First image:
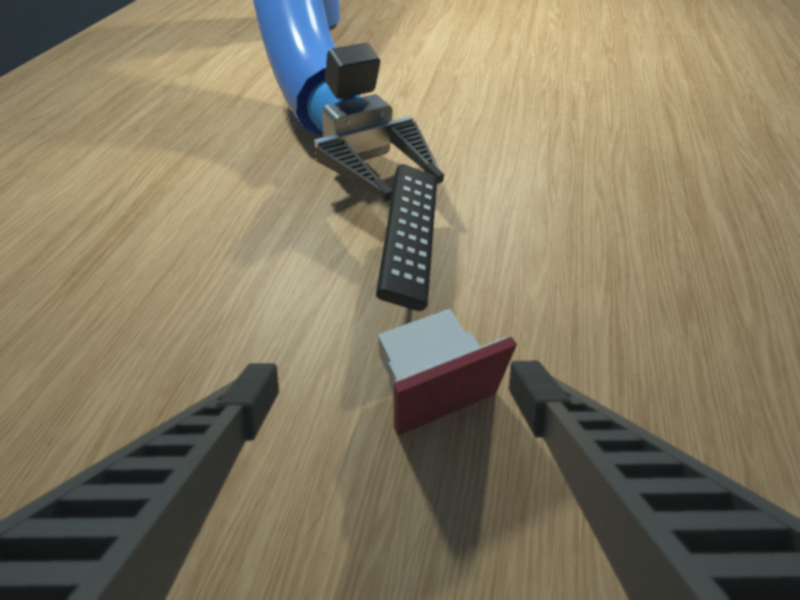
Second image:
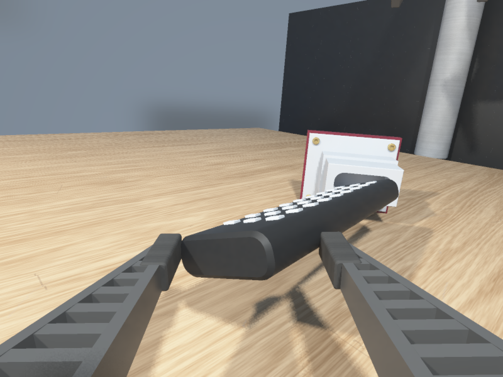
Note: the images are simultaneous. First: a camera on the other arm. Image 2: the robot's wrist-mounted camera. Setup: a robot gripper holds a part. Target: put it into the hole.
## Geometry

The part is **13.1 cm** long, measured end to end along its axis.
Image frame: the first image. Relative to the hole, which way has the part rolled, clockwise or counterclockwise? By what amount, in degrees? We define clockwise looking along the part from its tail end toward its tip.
20.5° counterclockwise
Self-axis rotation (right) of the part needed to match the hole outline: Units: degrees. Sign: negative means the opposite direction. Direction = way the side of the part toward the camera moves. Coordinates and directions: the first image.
-20.5
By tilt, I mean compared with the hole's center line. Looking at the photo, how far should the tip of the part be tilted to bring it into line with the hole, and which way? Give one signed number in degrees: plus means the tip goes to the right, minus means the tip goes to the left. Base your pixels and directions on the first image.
29.3°
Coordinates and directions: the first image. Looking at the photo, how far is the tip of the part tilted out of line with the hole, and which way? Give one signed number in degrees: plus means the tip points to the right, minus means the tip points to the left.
-29.3°
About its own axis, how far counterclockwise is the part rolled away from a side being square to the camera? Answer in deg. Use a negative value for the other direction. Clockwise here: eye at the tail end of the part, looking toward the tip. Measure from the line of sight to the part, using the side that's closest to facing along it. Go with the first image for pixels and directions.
+17.9
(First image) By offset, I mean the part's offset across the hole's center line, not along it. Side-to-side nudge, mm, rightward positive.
-3 mm
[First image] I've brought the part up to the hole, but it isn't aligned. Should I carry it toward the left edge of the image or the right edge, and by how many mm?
The left edge, 3 mm
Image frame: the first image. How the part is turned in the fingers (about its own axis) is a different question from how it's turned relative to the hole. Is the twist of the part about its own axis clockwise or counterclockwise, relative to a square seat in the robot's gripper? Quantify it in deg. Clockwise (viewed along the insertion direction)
13.3° counterclockwise
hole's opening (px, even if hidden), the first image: [414, 332]
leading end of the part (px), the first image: [401, 302]
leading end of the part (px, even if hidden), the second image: [366, 193]
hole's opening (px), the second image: [362, 185]
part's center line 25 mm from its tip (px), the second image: [352, 199]
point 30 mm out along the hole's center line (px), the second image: [372, 198]
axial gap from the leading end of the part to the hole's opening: 25 mm
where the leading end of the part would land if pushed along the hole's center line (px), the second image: [359, 182]
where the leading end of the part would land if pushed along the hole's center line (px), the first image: [417, 329]
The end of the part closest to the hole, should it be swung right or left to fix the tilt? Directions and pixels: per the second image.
It should be swung left.
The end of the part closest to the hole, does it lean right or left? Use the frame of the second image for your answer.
It leans right.
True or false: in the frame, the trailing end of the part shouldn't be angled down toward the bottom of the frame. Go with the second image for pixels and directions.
False
